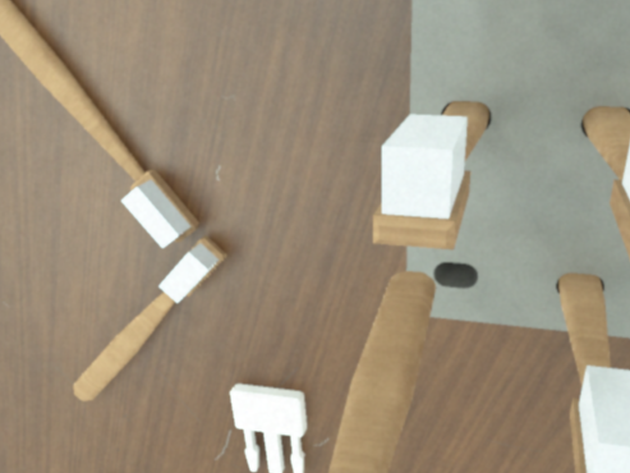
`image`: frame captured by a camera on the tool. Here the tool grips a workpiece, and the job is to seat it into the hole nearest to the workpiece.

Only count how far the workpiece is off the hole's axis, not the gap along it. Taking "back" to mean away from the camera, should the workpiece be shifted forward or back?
back

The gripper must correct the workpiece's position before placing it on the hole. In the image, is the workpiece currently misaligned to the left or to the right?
To the left

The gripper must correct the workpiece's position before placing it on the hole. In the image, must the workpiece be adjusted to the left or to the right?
To the right

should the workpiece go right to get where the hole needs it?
yes

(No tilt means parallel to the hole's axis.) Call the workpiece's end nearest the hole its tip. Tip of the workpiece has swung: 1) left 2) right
1

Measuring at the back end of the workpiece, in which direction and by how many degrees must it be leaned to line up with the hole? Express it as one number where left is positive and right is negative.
+2°

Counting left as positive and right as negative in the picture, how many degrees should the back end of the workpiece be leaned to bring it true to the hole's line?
2°
